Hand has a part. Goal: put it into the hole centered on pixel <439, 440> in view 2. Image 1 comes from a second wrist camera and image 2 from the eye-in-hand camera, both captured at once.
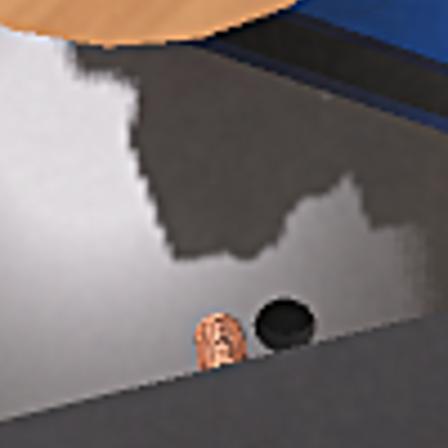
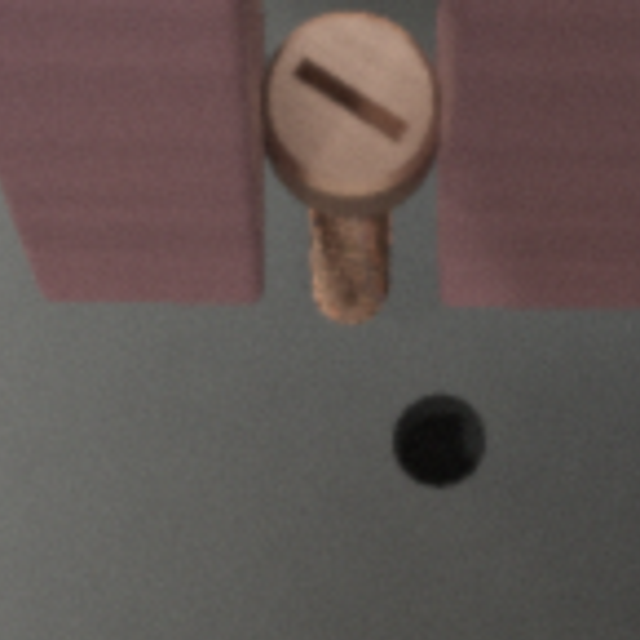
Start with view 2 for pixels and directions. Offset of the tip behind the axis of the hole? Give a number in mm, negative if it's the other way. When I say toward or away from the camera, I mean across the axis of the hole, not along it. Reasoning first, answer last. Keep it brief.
View 2: tip at (351, 288), hole at (439, 440)
View 1: tip at (219, 334), hole at (285, 326)
Let g be the gap along the axis, d the offset away from view 2's camera, and s the offset to the right in view 2
s ≈ -2.2 mm
In view 2 it looks 8.5 mm out along the axis: 0.28 g + 0.96 d + 0.03 s = 8.5
In view 1 it looks 1.1 mm out along the axis: 0.45 g - 0.74 d - 0.49 s = 1.1
Solving: g = 9.9 mm, d = 6.0 mm
Answer: +6.0
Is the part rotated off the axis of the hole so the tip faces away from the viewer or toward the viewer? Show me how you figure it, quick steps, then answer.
Tip at (351, 288)
20 mm back along its center line: (351, 128)
If it were straight, that would be at (297, 122)
The difference has a component of 21.4 px toward the viewer
At about 23.1 px/mm, that's 21.4 / 23.1 = 0.9 mm
Its rear end leans asin(0.9 / 20) = 3° that way, so its tip points away from the viewer
Answer: away
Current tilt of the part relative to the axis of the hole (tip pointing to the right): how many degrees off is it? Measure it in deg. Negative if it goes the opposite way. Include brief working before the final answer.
Tip at (351, 288)
20 mm back along its center line: (351, 128)
If it were straight, that would be at (297, 122)
The difference has a component of 49.7 px to the right
At about 23.46 px/mm, that's 49.7 / 23.46 = 2.1 mm
Its rear end leans asin(2.1 / 20) = 6° that way, so its tip points to the left
Answer: -6
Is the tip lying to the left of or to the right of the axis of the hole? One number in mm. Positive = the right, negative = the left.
-2.2
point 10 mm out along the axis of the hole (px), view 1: (280, 381)
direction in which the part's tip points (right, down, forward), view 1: [-0.06, -0.49, 0.87]
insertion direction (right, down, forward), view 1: [0.06, -0.50, 0.86]
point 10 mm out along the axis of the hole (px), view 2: (424, 385)
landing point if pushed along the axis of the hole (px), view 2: (371, 350)
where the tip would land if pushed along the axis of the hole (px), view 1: (227, 281)
